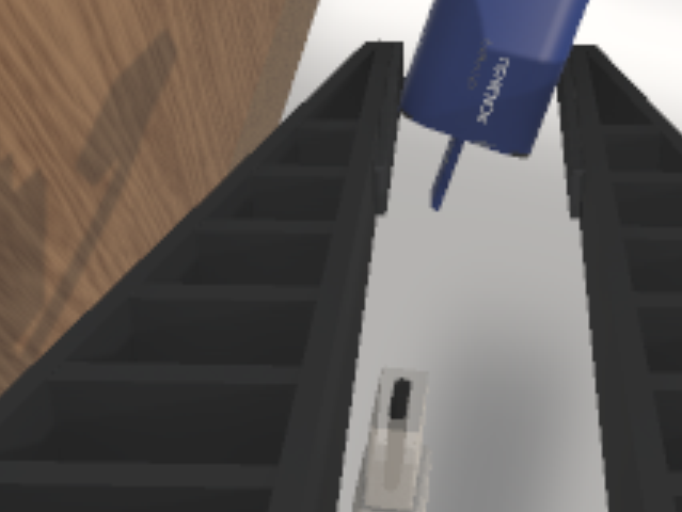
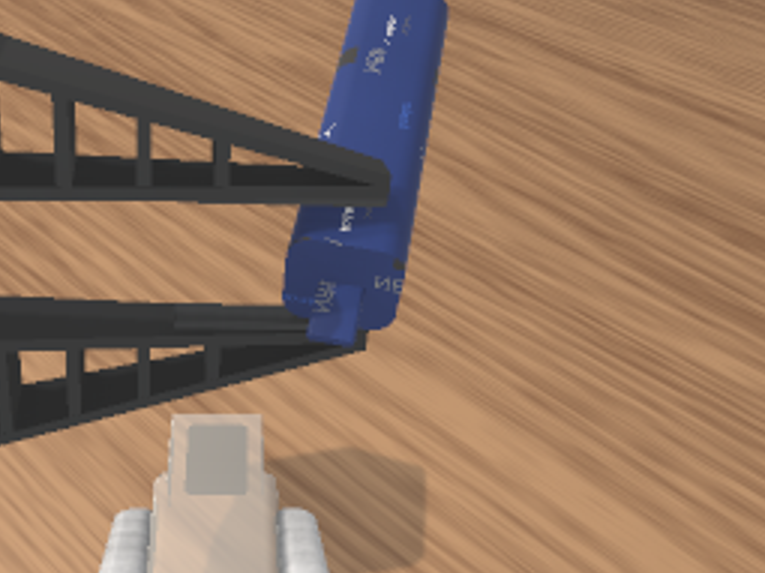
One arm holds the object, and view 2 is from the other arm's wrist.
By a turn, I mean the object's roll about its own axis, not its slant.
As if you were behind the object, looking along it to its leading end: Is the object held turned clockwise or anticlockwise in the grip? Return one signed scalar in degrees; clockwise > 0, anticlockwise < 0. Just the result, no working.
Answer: -3
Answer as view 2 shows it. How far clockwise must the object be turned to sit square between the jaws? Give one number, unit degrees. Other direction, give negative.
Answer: -3
